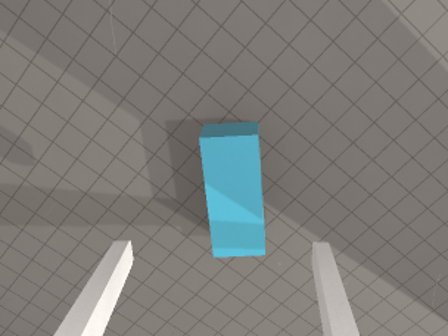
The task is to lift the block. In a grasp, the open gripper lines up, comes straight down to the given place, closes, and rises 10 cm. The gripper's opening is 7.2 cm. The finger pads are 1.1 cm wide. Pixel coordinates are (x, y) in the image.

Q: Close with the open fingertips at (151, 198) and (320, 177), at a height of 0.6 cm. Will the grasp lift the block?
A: Yes
